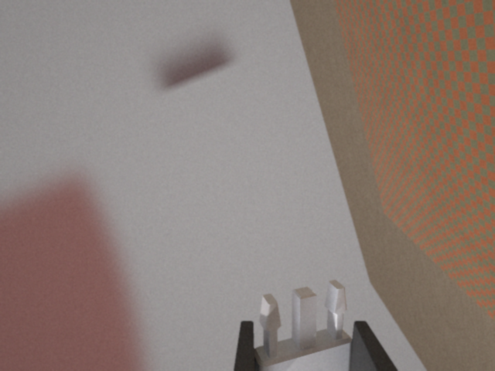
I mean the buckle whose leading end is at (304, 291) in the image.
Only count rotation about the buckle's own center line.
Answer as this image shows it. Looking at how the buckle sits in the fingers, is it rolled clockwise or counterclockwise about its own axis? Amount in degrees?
19 degrees counterclockwise

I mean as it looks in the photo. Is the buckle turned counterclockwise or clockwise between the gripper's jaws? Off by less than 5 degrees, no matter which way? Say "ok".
Counterclockwise

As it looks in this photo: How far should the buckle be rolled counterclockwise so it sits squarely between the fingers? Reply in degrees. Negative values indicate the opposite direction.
-19

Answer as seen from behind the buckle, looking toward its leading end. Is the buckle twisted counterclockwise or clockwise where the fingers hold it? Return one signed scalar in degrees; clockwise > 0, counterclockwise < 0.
19
